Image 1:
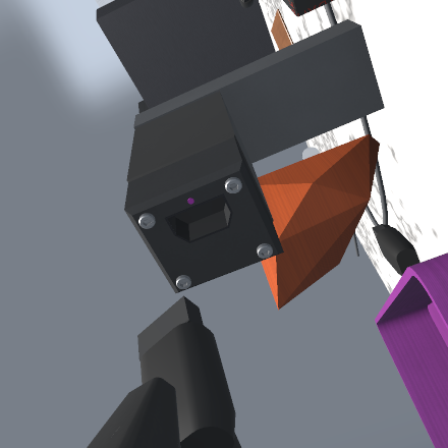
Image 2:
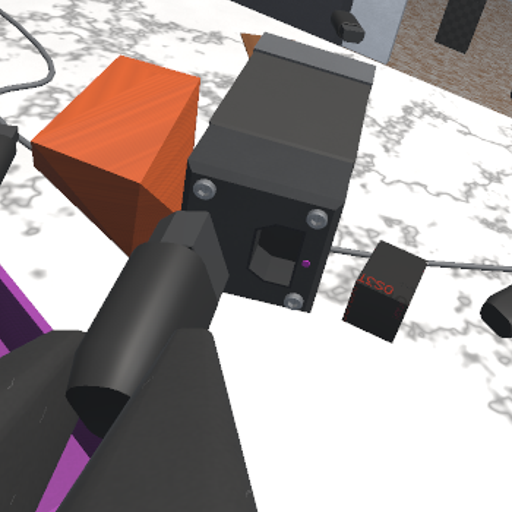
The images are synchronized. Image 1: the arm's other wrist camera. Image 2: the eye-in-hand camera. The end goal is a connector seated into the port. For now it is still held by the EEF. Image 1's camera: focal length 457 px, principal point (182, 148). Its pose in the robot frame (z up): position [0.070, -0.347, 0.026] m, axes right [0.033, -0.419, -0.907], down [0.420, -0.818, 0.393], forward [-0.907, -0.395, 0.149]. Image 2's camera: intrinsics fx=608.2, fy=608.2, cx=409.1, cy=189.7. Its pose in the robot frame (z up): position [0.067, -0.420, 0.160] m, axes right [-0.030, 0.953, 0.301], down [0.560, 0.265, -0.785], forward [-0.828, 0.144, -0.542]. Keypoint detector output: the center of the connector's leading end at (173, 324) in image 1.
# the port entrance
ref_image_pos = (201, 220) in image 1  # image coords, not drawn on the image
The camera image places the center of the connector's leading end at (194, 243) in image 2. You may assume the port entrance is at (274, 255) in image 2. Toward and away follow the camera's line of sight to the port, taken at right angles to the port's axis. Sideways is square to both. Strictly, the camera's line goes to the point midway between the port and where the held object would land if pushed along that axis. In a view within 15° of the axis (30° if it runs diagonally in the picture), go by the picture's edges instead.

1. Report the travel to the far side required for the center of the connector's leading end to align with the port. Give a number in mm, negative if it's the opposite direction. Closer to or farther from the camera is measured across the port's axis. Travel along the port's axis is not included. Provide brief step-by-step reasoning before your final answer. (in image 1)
Image 1: leading end at (173, 324), port at (201, 220)
Image 2: leading end at (194, 243), port at (274, 255)
Let g be the gap along the axis, d the offset away from image 1's camera, and s the offset to the right in image 1
s ≈ -10.8 mm
In image 1 it looks 29.0 mm out along the axis: 0.56 g + 0.83 d + 0.05 s = 29.0
In image 2 it looks 2.4 mm out along the axis: 0.67 g - 0.23 d + 0.7 s = 2.4
Solving: g = 22.0 mm, d = 20.8 mm
Answer: -20.8
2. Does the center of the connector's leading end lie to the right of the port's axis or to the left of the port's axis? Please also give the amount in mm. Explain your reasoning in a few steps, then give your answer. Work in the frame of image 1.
Leading end at (173, 324), port at (201, 220)
Gap along the axis ≈ 22.0 mm
Pushed straight in, it lands at (172, 274)
Its miss has a component of 32.9 px left
Scale that way ≈ 3.04 px/mm
Offset = 32.9 / 3.04 = 10.8 mm
Answer: Left, 10.8 mm
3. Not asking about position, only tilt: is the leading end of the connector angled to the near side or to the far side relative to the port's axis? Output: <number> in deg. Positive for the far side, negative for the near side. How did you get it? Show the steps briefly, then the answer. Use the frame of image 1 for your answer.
If it were straight, the connector would be seen about 46° from end-on
It's seen about 44° from end-on
Its rear end leans 46 - 44 = 2° to the near side, so its leading end points to the far side
Answer: 2
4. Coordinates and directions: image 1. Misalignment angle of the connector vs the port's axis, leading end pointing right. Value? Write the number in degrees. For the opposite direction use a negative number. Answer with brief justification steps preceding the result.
Leading end at (173, 324)
30 mm back along its center line: (189, 417)
If it were straight, that would be at (175, 422)
The difference has a component of 14.3 px right
At about 4.25 px/mm, that's 14.3 / 4.25 = 3.4 mm
Its rear end leans asin(3.4 / 30) = 7° that way, so its leading end points left
Answer: -7
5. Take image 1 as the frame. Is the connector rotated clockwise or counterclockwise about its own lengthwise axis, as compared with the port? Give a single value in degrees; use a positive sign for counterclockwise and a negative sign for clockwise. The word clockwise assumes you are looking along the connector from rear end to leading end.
18
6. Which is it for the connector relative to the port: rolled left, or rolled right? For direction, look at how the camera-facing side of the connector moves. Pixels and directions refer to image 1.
Left
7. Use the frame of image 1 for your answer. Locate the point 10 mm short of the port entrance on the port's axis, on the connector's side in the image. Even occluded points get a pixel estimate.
(204, 239)
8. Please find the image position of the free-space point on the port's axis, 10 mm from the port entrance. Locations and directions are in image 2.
(265, 281)
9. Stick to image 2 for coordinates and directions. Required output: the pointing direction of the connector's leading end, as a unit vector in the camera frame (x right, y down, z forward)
[0.07, -0.65, 0.76]
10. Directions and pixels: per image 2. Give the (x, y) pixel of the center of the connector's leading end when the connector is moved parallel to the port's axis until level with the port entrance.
(224, 185)
